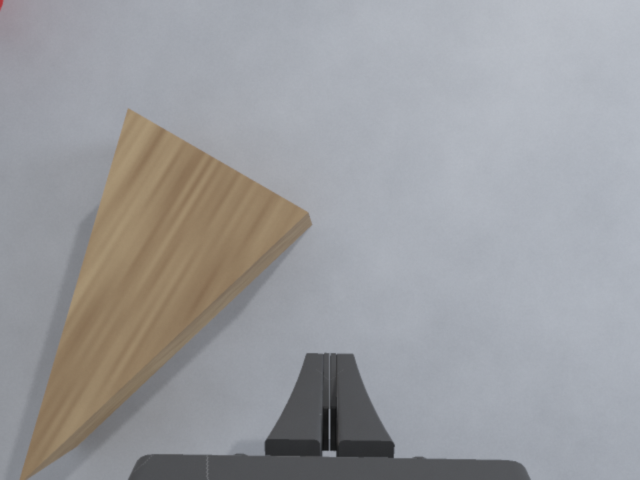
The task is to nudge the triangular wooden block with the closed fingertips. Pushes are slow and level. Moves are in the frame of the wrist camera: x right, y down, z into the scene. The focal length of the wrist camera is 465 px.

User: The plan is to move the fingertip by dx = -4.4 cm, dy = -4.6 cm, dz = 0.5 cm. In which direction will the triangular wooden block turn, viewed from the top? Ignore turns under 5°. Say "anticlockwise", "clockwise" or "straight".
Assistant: anticlockwise

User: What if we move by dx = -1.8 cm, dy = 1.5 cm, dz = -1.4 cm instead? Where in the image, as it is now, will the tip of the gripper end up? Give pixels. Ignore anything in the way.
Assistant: [266, 439]

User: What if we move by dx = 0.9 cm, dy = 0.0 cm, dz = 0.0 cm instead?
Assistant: [359, 372]

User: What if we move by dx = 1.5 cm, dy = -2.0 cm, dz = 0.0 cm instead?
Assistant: [379, 308]

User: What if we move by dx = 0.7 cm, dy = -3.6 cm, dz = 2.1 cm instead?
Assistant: [348, 255]

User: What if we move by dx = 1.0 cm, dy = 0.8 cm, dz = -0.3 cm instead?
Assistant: [361, 402]
